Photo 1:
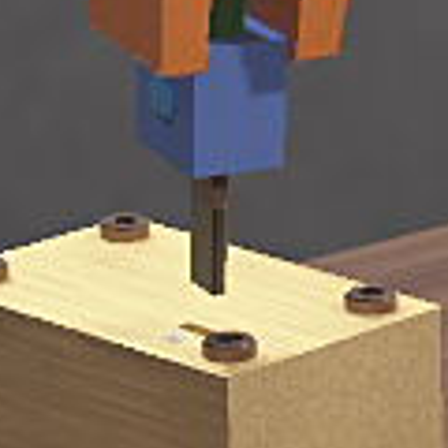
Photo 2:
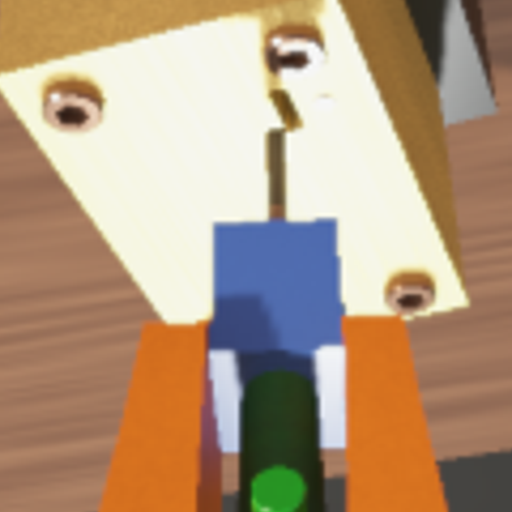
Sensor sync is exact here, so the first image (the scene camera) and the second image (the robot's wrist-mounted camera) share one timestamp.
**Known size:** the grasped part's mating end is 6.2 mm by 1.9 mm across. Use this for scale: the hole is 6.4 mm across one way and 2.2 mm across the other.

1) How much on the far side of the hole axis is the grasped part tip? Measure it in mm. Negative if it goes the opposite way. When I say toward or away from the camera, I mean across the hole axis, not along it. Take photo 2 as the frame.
+0.3

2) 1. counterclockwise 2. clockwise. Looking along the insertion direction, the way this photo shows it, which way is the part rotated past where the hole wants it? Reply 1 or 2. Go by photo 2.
2

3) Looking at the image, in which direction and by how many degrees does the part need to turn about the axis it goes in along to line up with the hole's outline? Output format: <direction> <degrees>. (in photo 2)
counterclockwise 17

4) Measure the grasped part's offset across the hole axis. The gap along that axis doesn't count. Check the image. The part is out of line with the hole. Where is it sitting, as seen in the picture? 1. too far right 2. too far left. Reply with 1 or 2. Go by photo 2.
2

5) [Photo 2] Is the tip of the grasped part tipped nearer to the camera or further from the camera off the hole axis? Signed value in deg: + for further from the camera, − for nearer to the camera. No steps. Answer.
+3

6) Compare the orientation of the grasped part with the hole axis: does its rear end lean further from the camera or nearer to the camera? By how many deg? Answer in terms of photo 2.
3° nearer
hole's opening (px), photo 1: [201, 330]
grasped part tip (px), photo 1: [207, 287]
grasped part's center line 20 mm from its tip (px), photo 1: [209, 111]
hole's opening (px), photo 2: [286, 110]
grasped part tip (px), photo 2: [276, 150]
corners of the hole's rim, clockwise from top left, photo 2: [265, 92], [286, 86], [307, 128], [286, 133]
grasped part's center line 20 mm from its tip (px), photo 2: [278, 314]
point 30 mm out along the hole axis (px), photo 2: [299, 367]
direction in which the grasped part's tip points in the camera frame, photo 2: [-0.09, -0.74, 0.66]
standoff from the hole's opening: 4.8 mm
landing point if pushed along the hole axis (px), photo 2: [274, 113]
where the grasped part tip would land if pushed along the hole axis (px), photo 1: [209, 328]

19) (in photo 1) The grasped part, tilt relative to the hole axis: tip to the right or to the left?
left

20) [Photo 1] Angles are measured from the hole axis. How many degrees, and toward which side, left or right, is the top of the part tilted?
2 degrees, right

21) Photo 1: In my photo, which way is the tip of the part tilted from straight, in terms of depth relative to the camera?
Away from the camera
